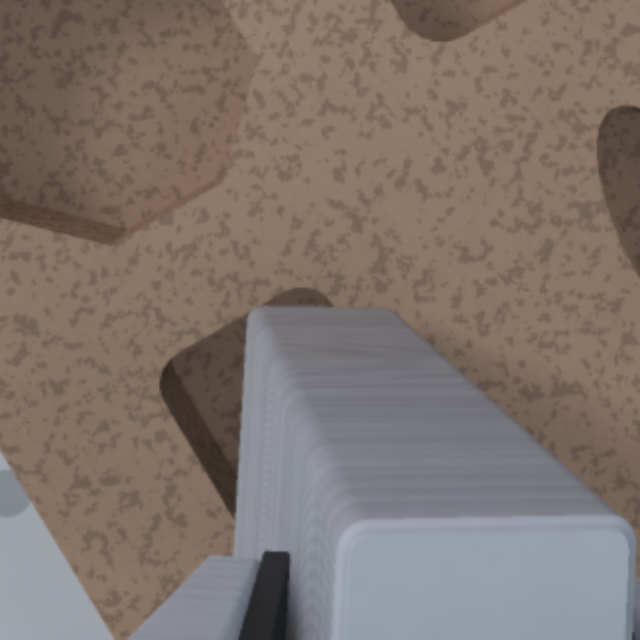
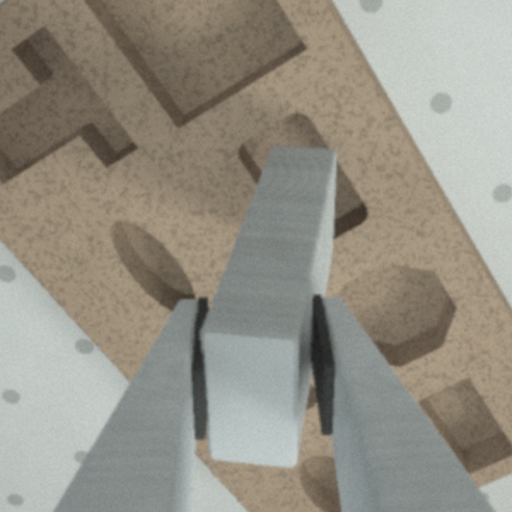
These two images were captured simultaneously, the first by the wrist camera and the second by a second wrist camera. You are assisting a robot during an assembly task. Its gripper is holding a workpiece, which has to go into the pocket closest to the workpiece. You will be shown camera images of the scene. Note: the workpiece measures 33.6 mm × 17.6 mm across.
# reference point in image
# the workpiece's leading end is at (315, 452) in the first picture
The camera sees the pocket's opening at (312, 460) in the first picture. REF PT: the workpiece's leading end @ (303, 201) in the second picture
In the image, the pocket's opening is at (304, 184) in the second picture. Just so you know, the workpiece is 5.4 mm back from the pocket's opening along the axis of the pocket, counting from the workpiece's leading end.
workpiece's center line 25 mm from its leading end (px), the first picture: (345, 519)
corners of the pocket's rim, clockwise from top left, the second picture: (232, 148), (302, 106), (373, 217), (306, 254)
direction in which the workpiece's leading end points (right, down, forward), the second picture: [0.11, -0.52, 0.85]
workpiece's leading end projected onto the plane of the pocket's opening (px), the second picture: (303, 193)
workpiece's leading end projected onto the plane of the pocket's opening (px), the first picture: (316, 437)
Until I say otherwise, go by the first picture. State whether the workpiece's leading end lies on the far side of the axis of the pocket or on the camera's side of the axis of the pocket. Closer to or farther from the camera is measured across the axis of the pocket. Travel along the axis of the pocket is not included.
camera's side
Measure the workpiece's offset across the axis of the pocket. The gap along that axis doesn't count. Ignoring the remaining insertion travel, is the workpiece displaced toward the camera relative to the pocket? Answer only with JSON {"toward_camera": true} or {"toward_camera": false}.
{"toward_camera": true}
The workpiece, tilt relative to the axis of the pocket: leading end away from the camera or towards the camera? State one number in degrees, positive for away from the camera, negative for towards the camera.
4
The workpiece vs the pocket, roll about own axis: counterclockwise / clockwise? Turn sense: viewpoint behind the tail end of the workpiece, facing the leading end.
clockwise
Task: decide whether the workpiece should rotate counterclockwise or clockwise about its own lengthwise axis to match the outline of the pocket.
counterclockwise
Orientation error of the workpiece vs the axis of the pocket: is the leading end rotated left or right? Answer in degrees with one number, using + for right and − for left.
-7
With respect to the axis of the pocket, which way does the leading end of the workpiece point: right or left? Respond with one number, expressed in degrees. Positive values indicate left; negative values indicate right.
7
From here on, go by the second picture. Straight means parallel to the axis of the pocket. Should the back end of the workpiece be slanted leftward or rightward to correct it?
It should be slanted rightward.
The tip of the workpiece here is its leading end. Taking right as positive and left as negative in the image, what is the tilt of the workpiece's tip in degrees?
7°
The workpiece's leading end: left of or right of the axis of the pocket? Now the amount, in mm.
0.4 mm left
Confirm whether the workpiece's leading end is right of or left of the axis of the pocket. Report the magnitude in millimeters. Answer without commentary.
0.4 mm left
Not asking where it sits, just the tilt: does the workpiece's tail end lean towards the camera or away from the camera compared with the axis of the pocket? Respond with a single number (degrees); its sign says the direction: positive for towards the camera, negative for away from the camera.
-4
